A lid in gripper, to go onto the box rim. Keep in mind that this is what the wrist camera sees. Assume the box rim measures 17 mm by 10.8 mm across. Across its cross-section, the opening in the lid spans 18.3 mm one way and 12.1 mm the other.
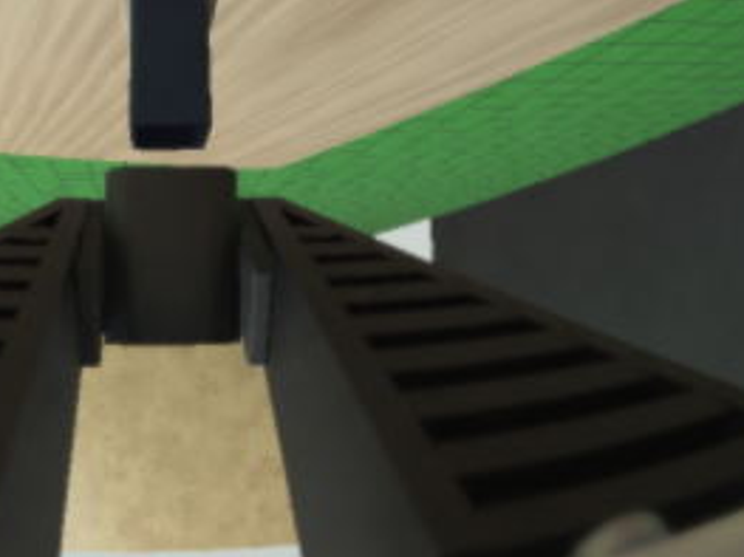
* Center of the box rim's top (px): (169, 138)
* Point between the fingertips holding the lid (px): (169, 240)
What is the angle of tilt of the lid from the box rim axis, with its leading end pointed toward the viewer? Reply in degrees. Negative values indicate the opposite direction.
0
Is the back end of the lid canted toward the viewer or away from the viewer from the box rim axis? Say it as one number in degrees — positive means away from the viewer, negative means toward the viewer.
0
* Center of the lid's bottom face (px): (169, 179)
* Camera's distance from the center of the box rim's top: 10.2 cm
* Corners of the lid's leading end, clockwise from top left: (102, 164), (241, 163), (223, 191), (112, 192)
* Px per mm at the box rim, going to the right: 7.2
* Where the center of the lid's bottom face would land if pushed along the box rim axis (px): (169, 138)
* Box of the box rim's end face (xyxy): [128, 123, 213, 150]
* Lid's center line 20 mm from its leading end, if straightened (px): (170, 326)
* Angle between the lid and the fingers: 61 degrees
